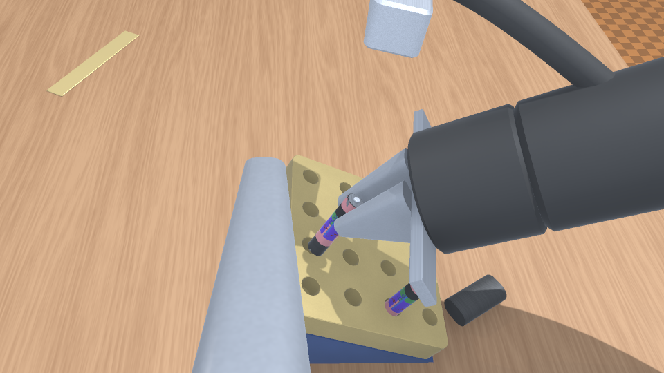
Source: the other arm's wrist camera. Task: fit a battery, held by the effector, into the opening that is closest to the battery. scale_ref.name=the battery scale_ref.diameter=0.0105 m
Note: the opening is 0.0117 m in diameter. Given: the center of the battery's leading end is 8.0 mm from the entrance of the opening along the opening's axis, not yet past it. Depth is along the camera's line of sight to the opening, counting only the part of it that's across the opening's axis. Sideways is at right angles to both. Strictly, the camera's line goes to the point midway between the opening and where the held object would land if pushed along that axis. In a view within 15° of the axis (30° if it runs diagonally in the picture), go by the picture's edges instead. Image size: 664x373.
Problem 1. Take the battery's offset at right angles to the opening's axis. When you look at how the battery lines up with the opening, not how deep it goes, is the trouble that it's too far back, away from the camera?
No

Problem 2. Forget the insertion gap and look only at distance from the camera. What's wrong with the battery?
Too close to the camera.

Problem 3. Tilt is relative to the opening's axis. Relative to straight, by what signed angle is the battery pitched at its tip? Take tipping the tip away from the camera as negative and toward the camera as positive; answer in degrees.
+6°

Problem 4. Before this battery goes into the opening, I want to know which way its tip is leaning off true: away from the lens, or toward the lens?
Toward the lens

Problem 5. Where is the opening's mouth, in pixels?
(311, 245)

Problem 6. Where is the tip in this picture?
(315, 248)

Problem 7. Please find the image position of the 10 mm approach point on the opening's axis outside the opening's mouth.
(318, 236)

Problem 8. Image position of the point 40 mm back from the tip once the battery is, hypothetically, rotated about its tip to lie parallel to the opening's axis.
(350, 210)

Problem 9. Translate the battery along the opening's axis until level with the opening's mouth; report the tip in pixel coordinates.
(309, 255)
